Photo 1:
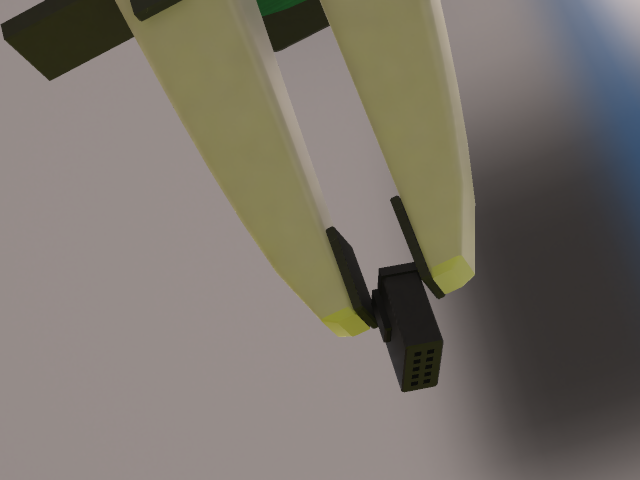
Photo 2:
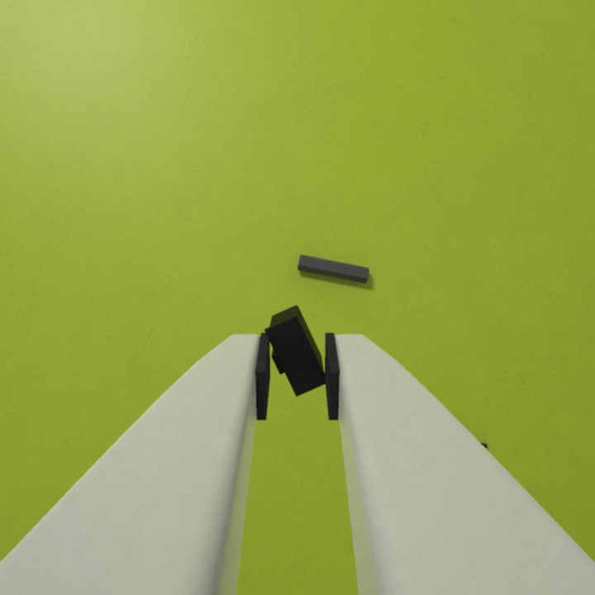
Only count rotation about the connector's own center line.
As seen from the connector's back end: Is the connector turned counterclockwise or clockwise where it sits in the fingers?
Counterclockwise
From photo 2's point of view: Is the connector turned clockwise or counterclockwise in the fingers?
Counterclockwise
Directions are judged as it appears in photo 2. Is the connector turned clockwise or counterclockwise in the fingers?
Counterclockwise
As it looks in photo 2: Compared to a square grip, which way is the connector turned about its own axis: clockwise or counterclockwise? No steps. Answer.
Counterclockwise
